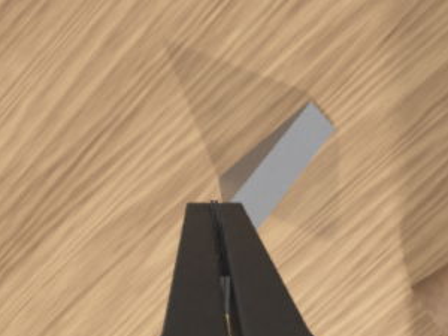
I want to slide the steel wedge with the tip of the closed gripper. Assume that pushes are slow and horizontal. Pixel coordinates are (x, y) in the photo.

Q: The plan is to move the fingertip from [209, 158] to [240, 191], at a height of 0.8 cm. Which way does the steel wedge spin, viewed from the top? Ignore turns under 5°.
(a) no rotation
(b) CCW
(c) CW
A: b
